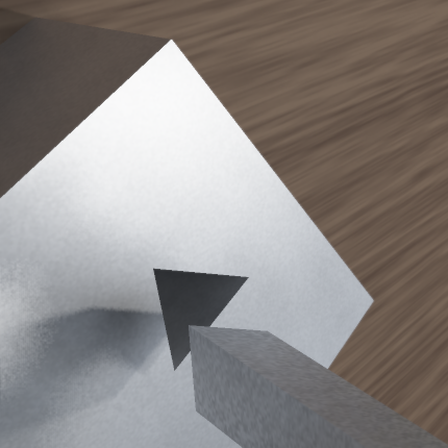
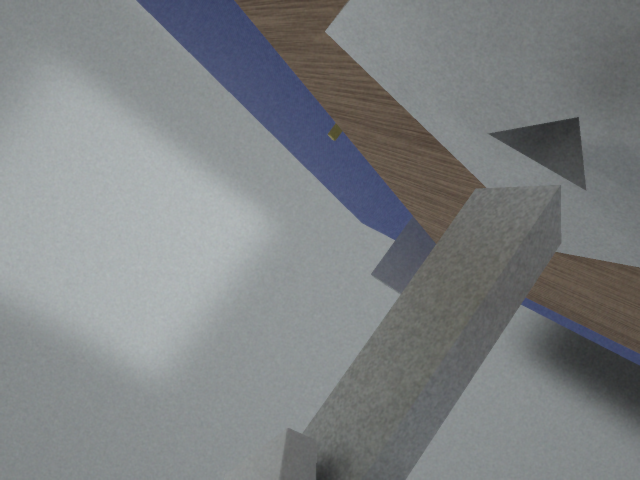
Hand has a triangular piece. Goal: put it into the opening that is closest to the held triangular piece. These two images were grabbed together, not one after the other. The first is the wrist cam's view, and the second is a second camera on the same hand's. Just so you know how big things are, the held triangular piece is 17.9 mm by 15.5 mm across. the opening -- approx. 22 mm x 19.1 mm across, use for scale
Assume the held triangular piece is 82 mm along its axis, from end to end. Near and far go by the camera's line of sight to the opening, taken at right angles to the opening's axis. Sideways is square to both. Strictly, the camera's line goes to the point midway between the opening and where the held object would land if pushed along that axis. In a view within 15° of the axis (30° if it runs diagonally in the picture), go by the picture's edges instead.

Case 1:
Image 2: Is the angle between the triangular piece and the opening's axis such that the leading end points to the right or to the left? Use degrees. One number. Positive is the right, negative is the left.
-1

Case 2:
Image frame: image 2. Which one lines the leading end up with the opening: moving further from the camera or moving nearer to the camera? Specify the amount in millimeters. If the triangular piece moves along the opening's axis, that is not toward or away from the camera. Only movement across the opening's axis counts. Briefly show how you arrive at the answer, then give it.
Image 2: leading end at [530, 206], opening at [547, 148]
Image 1: leading end at [218, 355], opening at [194, 305]
Let g be the gap along the axis, d the offset away from image 2's camera, and s the offset to the right in image 2
s ≈ 3.3 mm
In image 2 it looks 9.2 mm out along the axis: 0.88 g + 0.48 d - 0.01 s = 9.2
In image 1 it looks 5.9 mm across the axis (down is positive): -0.92 d + 0.4 s = 5.9
Solving: g = 13.2 mm, d = -5.0 mm
So: further, 5.0 mm

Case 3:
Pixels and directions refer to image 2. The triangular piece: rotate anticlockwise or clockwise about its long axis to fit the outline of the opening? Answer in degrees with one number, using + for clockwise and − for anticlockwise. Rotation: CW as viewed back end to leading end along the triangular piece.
-3

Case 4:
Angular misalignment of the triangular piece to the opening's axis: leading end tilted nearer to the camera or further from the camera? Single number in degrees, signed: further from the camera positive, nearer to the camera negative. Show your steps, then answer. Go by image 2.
If it were straight, the triangular piece would be seen about 68° from end-on
It's seen about 62° from end-on
Its back end leans 68 - 62 = 6° nearer to the camera, so its leading end points further from the camera
So: 6
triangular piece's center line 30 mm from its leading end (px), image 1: [334, 436]
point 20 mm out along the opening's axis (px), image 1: [264, 338]
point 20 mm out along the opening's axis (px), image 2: [486, 235]
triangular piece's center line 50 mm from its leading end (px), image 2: [360, 455]
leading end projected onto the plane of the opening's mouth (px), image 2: [573, 144]
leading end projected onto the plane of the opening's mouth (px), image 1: [173, 332]

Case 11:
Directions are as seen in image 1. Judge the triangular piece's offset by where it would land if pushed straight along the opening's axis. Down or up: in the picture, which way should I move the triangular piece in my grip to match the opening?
up

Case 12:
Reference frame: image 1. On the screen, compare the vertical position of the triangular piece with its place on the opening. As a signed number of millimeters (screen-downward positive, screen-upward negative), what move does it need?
-5.9 mm
